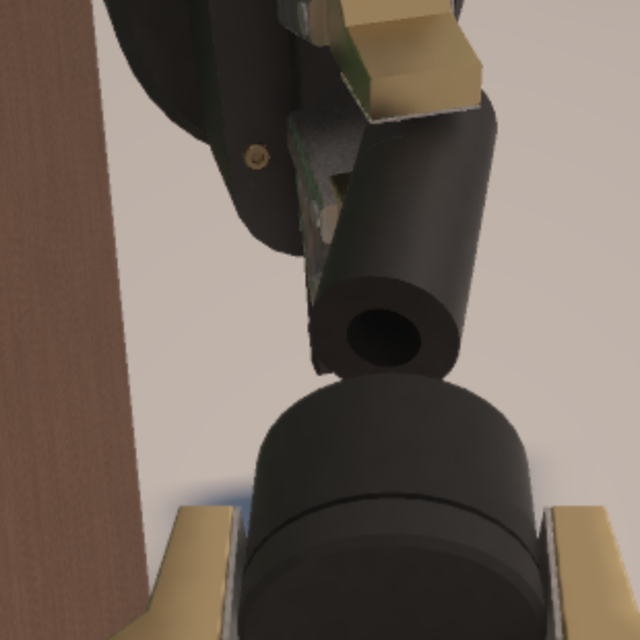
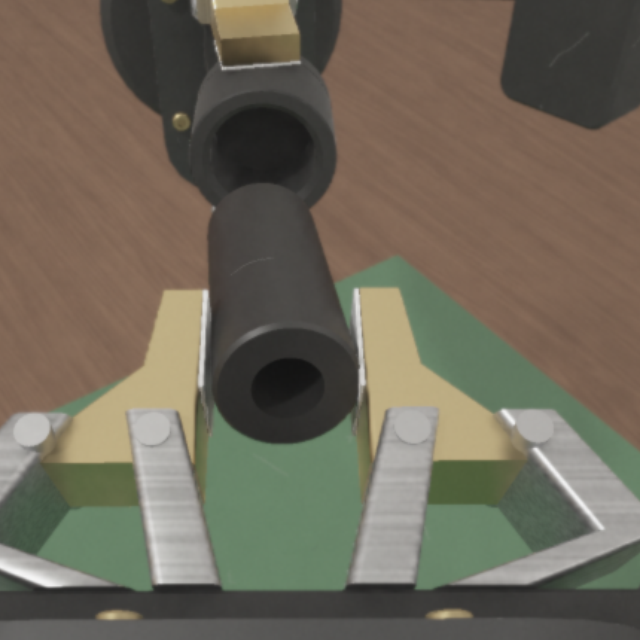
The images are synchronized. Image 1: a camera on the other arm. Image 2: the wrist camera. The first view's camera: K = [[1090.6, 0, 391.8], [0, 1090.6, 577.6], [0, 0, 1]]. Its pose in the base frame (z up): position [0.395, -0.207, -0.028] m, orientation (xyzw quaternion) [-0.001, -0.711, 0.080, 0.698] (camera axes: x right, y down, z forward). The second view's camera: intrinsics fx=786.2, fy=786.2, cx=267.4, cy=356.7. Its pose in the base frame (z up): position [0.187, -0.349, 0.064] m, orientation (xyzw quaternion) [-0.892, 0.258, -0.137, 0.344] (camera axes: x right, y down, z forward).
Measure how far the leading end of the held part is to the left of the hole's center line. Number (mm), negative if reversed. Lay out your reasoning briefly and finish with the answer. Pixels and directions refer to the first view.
Leading end at [383, 338], hole at [392, 478]
Gap along the axis ≈ 26.2 mm
Pushed straight in, it lands at [382, 478]
Its miss has a component of 9.7 px to the left
Scale that way ≈ 8.67 px/mm
Offset = 9.7 / 8.67 = 1.1 mm
Answer: 1.1
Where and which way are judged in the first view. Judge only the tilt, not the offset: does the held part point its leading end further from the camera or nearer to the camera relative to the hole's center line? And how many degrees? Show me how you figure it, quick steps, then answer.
Leading end at [383, 338]
30 mm back along its center line: [415, 200]
If it were straight, that would be at [384, 214]
The difference has a component of 16.4 px nearer to the camera
At about 6.15 px/mm, that's 16.4 / 6.15 = 2.7 mm
Its rear end leans asin(2.7 / 30) = 5° that way, so its leading end points further from the camera
Answer: further, 5°
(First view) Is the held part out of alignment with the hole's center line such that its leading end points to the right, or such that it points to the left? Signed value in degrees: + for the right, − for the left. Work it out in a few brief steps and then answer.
Leading end at [383, 338]
30 mm back along its center line: [415, 200]
If it were straight, that would be at [384, 214]
The difference has a component of 31.0 px to the right
At about 6.76 px/mm, that's 31.0 / 6.76 = 4.6 mm
Its rear end leans asin(4.6 / 30) = 9° that way, so its leading end points to the left
Answer: -9
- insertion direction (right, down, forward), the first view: [0.00, 0.76, -0.65]
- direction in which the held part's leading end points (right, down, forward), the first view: [-0.15, 0.80, -0.58]
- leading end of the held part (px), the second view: [261, 234]
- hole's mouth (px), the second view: [262, 161]
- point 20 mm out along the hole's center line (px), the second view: [261, 212]
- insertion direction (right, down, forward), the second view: [0.01, -0.67, 0.74]
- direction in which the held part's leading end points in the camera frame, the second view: [-0.08, -0.54, 0.84]
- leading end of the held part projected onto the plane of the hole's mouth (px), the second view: [263, 166]
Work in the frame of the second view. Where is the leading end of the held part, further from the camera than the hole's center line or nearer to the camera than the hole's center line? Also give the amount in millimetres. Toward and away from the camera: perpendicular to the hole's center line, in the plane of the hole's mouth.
further, 1.1 mm
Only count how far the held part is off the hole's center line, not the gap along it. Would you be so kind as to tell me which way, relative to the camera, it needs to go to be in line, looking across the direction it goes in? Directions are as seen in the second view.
Toward the camera
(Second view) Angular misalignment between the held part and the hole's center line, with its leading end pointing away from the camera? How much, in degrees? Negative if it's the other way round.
9
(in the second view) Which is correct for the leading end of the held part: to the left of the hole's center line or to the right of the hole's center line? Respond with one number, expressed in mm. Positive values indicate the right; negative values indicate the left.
0.1
